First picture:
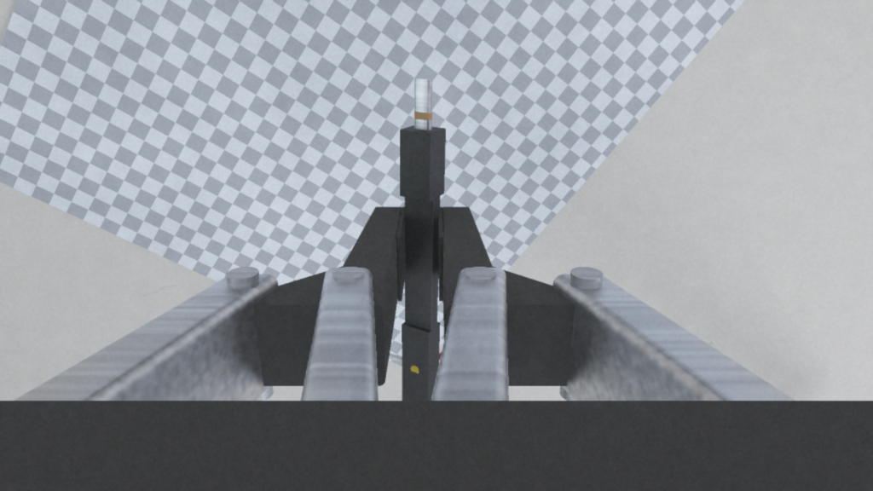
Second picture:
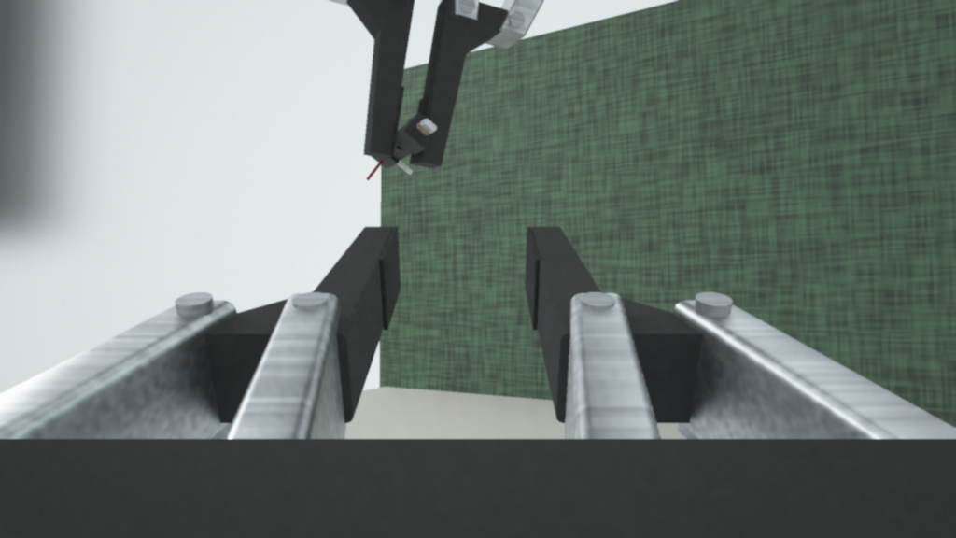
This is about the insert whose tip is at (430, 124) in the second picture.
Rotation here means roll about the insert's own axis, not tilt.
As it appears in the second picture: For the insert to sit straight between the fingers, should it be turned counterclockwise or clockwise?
Counterclockwise
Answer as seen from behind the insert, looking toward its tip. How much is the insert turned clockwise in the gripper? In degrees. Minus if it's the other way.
-29
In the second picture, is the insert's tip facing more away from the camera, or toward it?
Toward
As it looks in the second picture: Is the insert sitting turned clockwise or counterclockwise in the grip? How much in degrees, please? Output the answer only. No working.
Clockwise, 29 degrees
